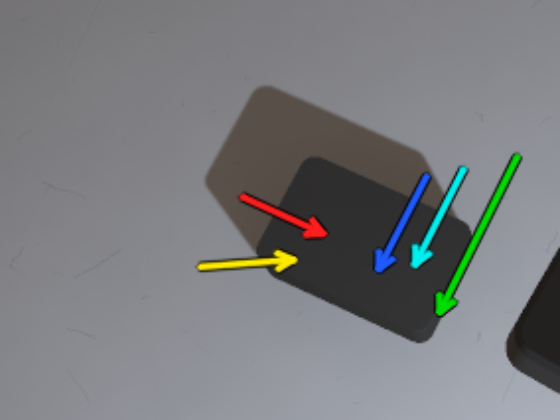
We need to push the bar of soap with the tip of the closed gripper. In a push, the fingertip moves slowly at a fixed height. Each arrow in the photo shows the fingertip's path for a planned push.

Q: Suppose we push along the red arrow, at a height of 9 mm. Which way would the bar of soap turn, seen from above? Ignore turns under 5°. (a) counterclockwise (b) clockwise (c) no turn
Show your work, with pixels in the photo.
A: The push goes from [242, 197] to [323, 233].
In the photo, it goes mostly right.
The center of mass is at [367, 249].
The push's line passes through the center of mass.
Pushing right, through the center of mass, slides it with almost no turn.
Answer: c
